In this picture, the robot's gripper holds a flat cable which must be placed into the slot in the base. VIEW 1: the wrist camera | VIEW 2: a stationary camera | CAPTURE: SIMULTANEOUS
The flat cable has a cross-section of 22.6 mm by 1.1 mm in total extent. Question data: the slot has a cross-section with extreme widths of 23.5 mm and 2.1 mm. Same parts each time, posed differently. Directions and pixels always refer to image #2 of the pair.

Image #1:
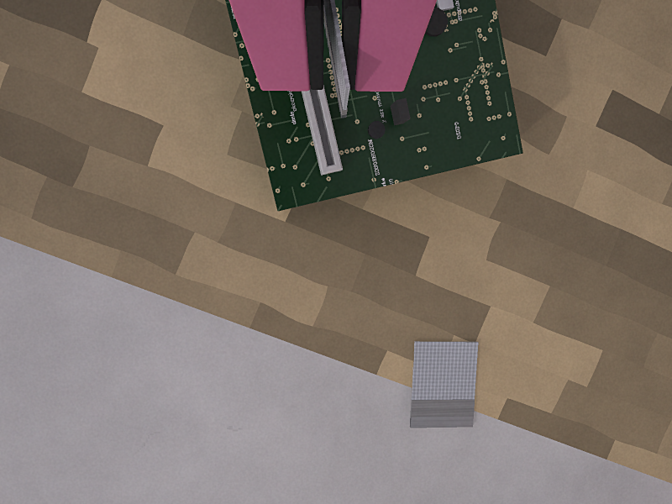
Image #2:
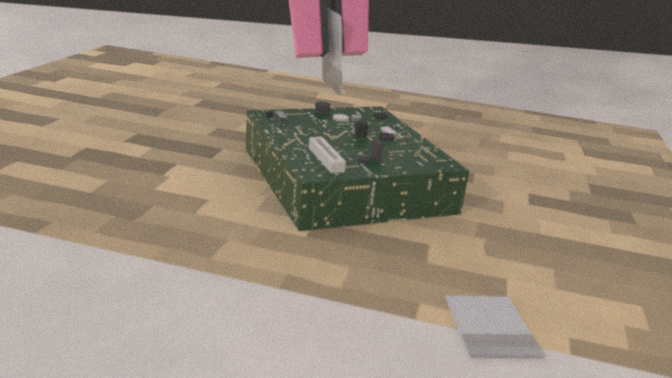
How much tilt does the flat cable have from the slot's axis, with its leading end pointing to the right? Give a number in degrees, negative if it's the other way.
+6
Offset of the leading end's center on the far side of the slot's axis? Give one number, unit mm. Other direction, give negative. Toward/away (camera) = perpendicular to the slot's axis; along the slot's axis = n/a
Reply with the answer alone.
+8
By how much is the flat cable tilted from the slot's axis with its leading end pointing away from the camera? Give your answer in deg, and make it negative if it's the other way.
+2
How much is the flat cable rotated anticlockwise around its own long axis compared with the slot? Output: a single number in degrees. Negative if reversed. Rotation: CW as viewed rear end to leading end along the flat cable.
-3
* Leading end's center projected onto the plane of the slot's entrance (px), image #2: [327, 141]
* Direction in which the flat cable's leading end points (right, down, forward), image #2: [0.01, 0.89, 0.45]
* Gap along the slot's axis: 23 mm

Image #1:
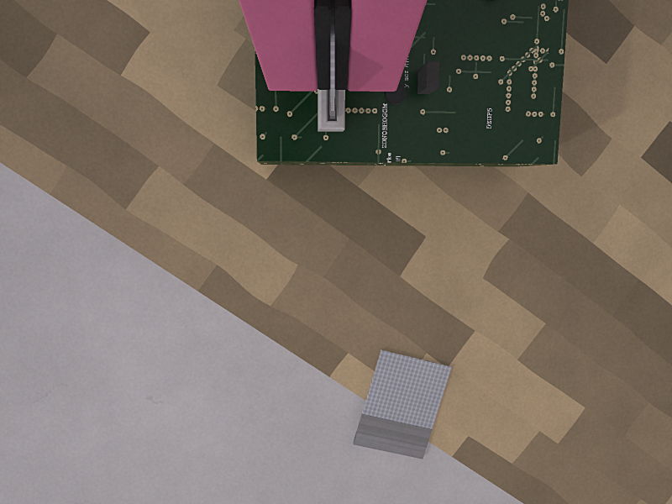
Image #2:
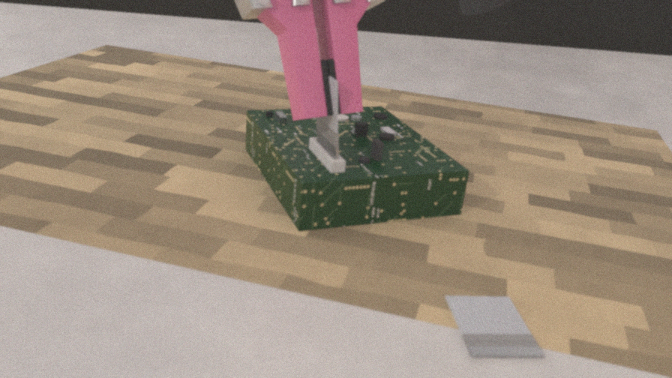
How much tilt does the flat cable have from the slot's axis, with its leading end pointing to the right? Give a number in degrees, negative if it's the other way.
+5
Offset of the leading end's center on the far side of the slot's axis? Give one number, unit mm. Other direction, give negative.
0
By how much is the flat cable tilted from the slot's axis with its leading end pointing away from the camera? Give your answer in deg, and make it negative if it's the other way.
+1
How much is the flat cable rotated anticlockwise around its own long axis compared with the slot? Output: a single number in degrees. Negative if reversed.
0
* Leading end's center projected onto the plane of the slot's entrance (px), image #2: [327, 148]
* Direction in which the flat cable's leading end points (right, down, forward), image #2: [0.00, 0.90, 0.43]
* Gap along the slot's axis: 0 mm

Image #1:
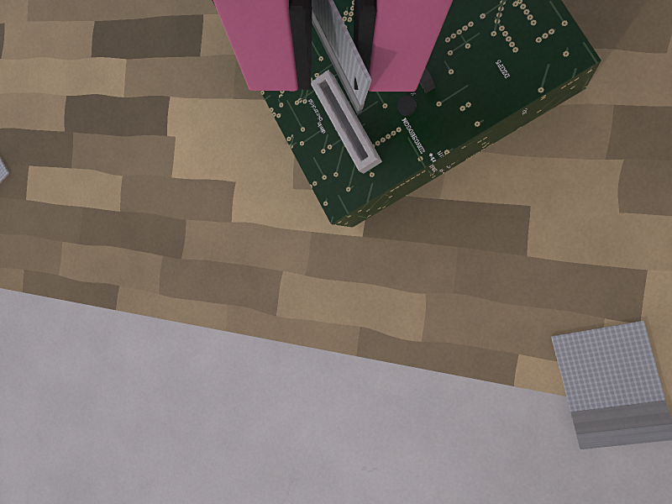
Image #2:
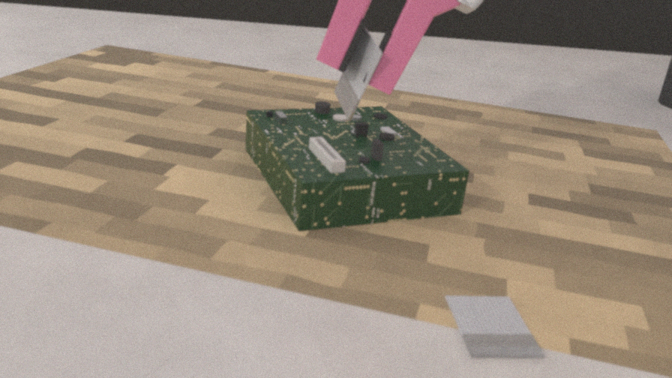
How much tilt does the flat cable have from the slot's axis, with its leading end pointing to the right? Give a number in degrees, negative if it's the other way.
-18
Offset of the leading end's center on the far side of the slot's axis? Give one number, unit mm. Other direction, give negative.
+7
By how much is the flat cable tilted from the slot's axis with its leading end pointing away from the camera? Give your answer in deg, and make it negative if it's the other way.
+9
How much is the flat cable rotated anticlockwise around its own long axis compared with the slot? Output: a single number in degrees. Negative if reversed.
-3
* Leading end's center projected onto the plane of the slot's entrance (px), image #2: [338, 143]
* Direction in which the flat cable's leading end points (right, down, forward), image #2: [-0.39, 0.76, 0.52]
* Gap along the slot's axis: 17 mm

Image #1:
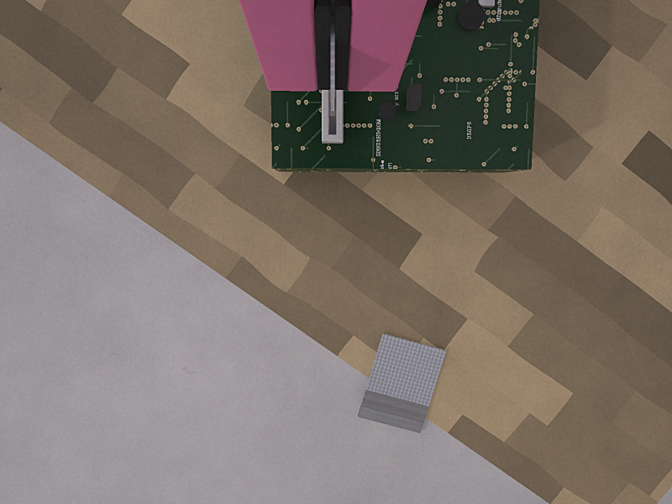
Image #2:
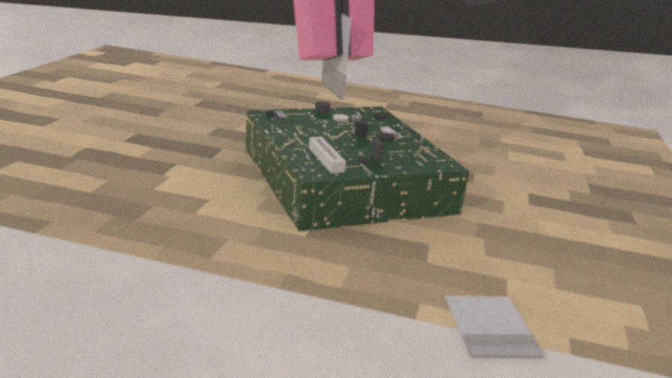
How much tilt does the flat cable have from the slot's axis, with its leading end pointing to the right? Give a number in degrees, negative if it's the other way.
0
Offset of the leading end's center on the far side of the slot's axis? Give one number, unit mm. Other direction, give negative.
0
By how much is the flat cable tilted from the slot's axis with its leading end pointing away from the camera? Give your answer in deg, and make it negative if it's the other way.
0
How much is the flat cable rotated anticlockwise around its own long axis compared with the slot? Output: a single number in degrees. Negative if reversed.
0
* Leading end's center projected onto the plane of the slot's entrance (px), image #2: [327, 148]
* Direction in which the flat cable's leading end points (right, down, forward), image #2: [-0.09, 0.90, 0.42]
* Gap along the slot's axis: 24 mm

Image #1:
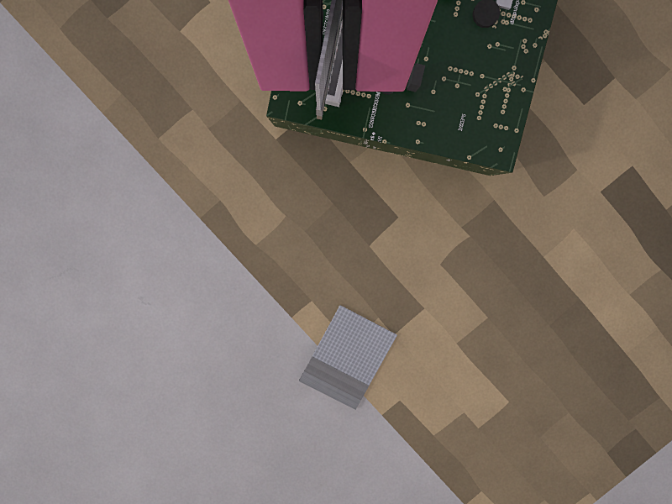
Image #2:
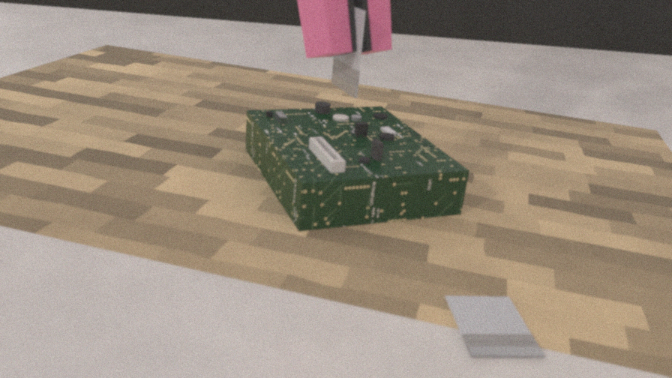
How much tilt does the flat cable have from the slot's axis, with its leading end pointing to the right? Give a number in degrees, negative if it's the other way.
0
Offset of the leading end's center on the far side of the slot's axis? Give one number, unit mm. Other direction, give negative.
-11
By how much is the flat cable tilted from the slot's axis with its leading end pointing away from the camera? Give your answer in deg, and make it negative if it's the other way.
-2
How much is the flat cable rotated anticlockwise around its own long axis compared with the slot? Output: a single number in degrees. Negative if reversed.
+1
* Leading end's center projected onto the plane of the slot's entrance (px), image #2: [336, 159]
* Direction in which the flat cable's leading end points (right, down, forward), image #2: [-0.09, 0.92, 0.39]
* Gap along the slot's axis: 28 mm

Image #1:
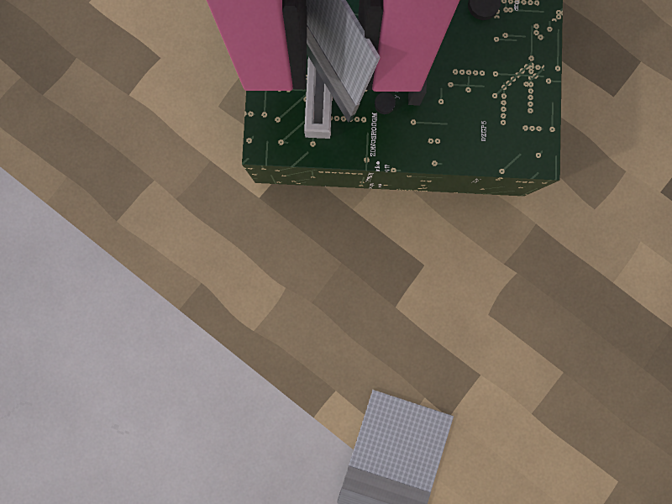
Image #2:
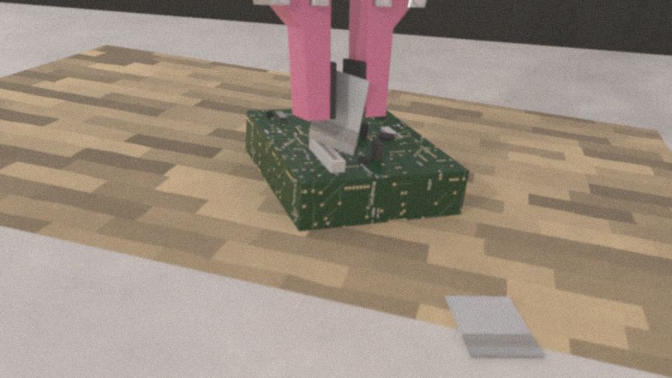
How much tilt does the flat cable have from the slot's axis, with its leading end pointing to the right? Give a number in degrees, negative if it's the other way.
-5
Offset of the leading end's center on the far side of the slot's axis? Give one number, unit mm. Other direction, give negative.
-1
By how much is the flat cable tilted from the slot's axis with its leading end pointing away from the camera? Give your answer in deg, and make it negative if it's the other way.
-2
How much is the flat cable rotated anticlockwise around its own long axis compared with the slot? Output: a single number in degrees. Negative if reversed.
+34
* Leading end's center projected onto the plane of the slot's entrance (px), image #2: [330, 149]
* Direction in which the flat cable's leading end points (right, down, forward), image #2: [-0.18, 0.91, 0.38]
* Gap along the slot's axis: 1 mm
